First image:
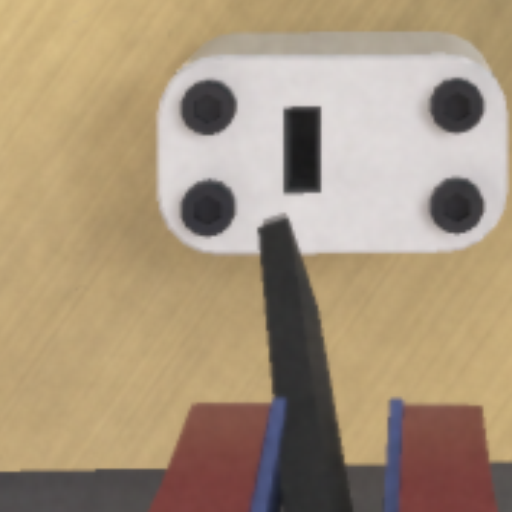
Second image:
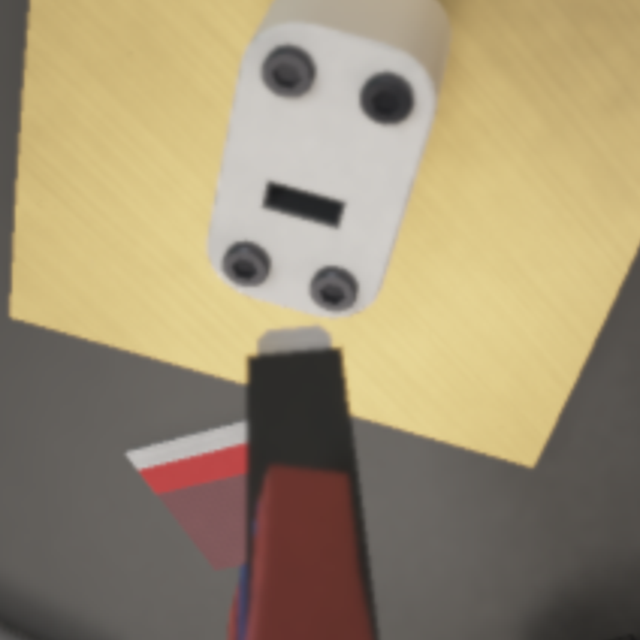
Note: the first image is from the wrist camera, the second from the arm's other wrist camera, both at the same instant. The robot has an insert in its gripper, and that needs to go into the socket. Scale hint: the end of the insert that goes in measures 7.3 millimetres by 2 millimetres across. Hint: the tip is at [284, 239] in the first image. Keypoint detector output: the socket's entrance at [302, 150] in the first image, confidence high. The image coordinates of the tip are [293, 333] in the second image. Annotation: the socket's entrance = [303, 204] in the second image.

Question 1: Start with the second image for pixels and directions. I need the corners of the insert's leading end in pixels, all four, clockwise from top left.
[266, 329], [318, 324], [319, 336], [268, 341]
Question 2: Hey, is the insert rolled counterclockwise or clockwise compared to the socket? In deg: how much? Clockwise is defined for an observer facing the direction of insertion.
counterclockwise, 16.7°
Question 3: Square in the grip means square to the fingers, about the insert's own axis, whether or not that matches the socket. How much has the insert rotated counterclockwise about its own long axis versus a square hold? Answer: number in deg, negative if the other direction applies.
+15.6
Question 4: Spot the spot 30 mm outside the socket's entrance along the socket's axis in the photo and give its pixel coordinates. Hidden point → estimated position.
[240, 375]
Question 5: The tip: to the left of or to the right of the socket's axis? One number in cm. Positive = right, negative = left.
+0.34
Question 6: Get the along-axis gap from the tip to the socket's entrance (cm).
2.13 cm
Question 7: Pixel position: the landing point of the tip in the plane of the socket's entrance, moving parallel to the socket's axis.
[331, 217]
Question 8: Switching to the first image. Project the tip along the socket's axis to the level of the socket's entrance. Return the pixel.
[296, 182]
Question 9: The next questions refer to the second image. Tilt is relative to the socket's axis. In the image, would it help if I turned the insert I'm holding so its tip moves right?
Yes
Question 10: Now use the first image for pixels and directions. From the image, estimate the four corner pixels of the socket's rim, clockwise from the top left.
[287, 111], [317, 111], [317, 189], [287, 189]
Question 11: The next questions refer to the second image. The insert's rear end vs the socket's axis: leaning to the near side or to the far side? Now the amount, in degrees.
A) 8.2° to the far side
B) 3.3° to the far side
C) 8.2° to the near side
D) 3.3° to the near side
C
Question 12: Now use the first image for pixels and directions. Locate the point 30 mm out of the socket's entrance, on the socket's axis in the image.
[285, 228]
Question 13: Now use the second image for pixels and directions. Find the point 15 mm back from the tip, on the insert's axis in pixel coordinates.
[299, 428]
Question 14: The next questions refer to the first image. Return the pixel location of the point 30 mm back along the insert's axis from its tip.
[312, 452]
